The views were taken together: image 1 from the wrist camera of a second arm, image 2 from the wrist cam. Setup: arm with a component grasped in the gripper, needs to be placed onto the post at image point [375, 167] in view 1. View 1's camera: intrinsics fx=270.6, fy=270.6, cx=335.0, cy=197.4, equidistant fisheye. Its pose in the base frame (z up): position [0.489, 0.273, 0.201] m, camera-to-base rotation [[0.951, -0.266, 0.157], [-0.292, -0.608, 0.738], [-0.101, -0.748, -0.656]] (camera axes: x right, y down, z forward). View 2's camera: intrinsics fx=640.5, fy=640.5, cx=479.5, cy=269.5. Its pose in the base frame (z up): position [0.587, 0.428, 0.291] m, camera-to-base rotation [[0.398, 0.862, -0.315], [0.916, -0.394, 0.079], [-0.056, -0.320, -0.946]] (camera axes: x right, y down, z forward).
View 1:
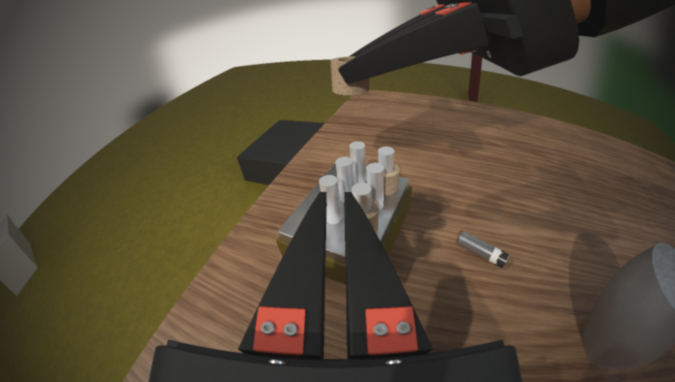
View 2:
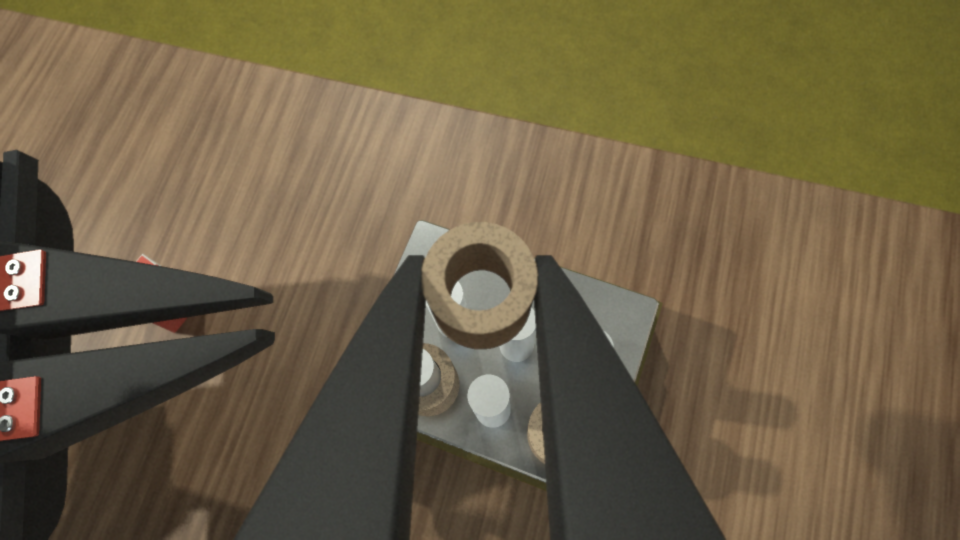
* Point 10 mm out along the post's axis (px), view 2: [487, 391]
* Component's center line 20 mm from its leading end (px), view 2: [479, 277]
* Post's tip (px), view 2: [488, 395]
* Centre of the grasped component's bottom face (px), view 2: [481, 299]
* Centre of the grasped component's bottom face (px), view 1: [350, 90]
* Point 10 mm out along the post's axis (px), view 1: [374, 157]
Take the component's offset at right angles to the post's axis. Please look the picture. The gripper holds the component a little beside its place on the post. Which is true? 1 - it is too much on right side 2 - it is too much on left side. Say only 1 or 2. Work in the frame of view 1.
2
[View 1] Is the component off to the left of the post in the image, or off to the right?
It's off to the left.
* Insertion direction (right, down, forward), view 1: [0.10, 0.75, 0.66]
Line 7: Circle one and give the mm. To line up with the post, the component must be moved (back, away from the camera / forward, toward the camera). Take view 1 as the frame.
Forward, toward the camera, 1.7 mm
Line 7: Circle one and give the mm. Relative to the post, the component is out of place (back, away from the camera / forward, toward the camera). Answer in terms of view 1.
Back, away from the camera, 1.7 mm
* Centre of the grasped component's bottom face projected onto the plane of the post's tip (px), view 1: [356, 167]
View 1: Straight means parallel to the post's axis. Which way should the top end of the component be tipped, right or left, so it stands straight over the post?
It should be tipped left.
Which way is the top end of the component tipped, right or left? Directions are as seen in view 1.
It's tipped right.
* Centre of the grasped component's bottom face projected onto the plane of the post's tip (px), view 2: [491, 351]
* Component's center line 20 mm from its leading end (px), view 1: [349, 61]
